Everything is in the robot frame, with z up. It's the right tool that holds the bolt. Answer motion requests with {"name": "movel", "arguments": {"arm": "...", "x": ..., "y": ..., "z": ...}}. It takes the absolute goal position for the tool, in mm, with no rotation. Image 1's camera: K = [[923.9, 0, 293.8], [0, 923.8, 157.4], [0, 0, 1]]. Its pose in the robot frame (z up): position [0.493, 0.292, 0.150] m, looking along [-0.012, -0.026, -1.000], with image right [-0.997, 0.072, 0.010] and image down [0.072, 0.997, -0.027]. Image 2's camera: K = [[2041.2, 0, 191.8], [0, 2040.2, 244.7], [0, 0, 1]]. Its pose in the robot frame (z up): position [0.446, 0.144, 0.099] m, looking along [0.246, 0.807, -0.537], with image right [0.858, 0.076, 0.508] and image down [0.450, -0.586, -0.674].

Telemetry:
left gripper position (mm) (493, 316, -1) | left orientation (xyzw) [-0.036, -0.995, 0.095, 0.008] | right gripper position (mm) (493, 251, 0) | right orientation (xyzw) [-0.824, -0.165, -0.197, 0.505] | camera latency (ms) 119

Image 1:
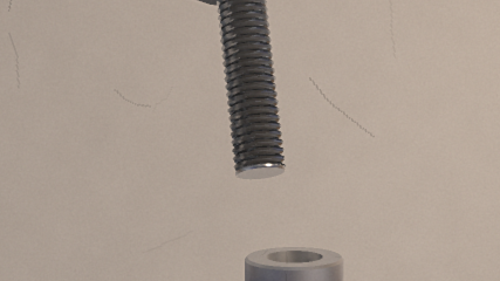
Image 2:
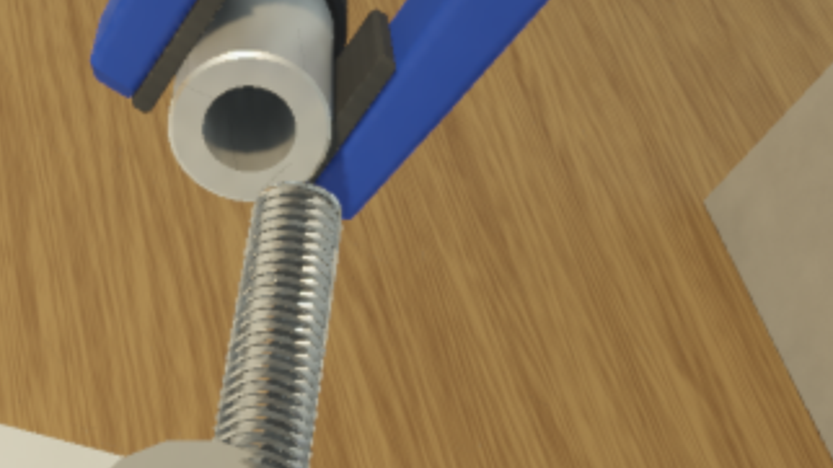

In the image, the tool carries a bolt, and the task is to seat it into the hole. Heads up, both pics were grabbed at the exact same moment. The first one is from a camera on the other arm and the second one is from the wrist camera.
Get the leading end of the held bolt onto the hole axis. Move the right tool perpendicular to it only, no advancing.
{"name": "movel", "arguments": {"arm": "right", "x": 488, "y": 251, "z": -1}}

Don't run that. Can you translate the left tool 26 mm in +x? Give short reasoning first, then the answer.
Now at (493, 316, -1)
Move by (26, 0, 0)
x: 493 + 26 = 519
y: 316 + 0 = 316
z: -1 + 0 = -1
So: {"name": "movel", "arguments": {"arm": "left", "x": 519, "y": 316, "z": -1}}

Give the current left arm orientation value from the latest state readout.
[-0.036, -0.995, 0.095, 0.008]
